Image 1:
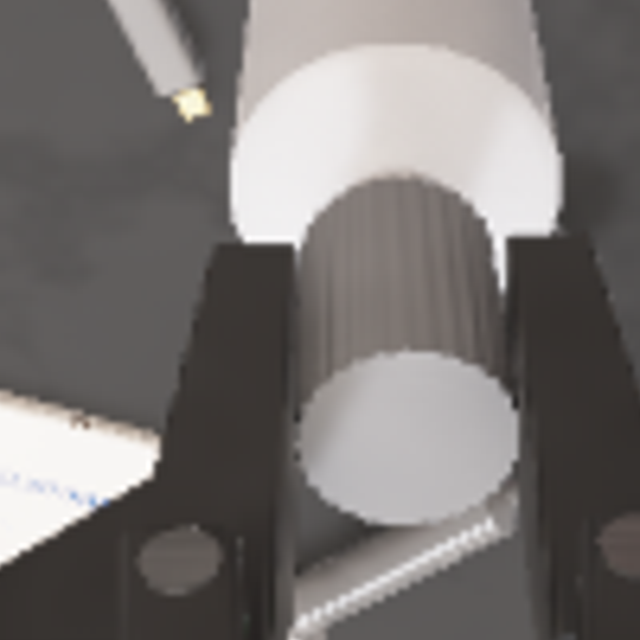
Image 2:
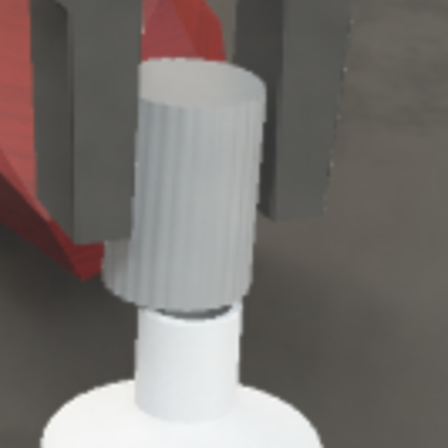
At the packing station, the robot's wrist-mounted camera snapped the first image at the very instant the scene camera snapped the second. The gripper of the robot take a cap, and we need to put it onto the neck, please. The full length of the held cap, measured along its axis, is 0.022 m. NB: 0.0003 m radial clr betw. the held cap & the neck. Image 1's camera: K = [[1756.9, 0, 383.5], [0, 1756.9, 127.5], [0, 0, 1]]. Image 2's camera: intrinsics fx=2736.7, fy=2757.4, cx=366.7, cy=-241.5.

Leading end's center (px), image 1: (396, 259)
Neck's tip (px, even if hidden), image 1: (398, 297)
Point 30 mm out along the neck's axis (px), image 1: (406, 564)
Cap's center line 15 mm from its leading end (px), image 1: (404, 377)
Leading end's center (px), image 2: (176, 280)
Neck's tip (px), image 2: (190, 302)
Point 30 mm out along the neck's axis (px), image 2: (206, 27)
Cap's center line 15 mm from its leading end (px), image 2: (186, 146)
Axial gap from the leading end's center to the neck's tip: 0.6 mm
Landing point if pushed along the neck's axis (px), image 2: (175, 286)
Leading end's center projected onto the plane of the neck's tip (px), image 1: (396, 254)
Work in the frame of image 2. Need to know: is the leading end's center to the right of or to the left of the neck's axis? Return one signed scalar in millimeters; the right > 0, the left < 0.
-1.7
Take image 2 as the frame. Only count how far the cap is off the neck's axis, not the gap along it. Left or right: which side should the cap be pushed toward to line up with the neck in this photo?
right
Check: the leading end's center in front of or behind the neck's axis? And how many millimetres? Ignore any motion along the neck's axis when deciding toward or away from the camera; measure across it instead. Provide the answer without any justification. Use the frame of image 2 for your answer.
Behind, 3.9 mm
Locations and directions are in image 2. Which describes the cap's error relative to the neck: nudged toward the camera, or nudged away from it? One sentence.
It's nudged away from the camera.
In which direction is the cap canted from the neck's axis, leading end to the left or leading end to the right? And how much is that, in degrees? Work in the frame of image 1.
Left, 1°
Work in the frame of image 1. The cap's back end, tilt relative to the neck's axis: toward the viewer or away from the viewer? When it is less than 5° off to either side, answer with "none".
none
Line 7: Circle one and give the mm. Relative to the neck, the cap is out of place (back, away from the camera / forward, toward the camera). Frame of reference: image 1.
Forward, toward the camera, 4.2 mm
